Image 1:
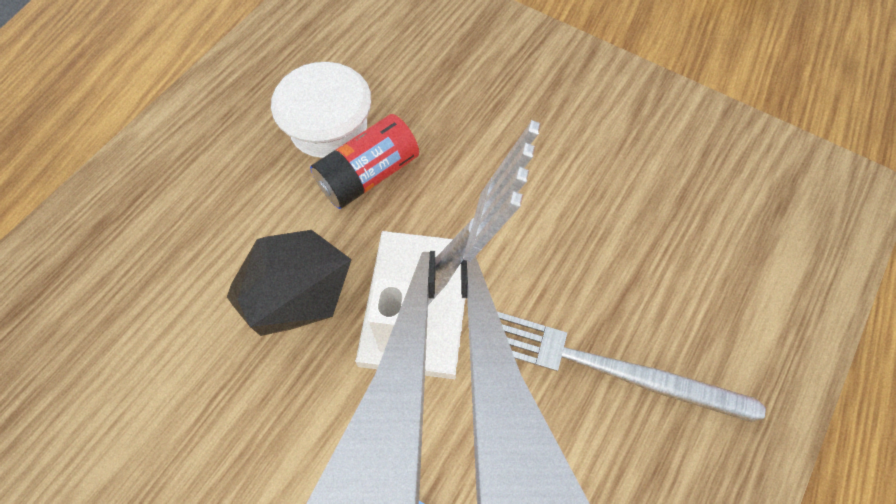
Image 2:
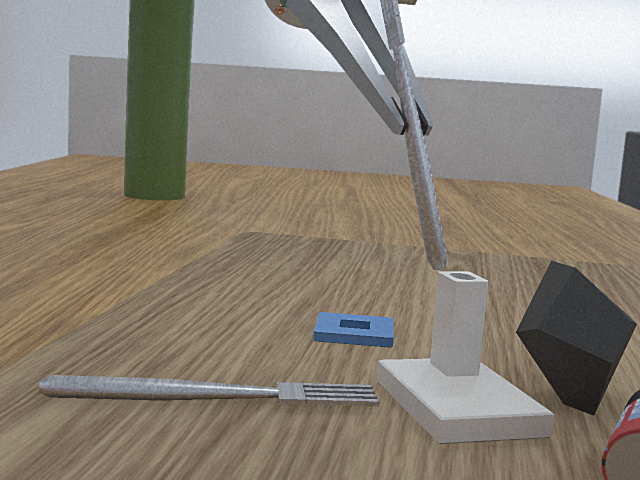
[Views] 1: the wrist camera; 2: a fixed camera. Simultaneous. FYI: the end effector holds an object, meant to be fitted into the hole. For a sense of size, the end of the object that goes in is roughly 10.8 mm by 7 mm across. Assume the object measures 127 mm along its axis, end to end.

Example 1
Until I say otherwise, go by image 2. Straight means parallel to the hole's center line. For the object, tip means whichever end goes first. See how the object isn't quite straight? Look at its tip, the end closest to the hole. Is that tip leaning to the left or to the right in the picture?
Right

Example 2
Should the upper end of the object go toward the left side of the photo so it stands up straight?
No

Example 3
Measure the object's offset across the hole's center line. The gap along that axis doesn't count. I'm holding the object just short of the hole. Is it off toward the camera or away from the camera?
It's off toward the camera.

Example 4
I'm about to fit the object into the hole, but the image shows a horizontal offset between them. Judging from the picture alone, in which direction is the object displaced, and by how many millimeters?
Left, 9.6 mm.

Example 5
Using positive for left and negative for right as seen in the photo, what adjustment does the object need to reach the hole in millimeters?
-9.6 mm

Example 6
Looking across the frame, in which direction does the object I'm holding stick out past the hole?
To the left.
